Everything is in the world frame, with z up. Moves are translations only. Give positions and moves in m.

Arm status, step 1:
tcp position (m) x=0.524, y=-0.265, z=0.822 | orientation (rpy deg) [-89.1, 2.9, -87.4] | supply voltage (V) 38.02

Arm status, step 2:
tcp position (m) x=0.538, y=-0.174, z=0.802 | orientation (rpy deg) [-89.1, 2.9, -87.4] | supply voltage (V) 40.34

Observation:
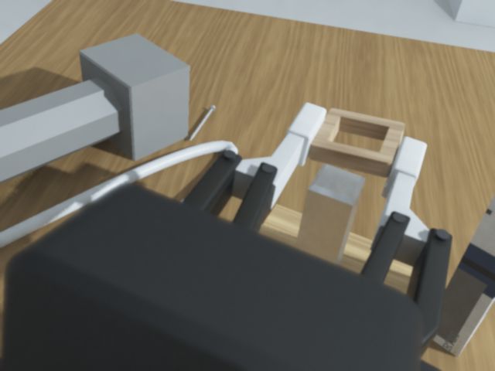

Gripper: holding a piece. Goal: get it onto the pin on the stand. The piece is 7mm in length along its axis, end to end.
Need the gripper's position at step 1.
x=0.524, y=-0.265, z=0.822
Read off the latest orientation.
[-89.1, 2.9, -87.4]
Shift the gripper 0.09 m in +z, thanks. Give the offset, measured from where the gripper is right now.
x=0.000, y=0.000, z=0.090
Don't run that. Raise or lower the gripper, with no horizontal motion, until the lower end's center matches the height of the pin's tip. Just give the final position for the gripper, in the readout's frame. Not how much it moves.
x=0.538, y=-0.174, z=0.786
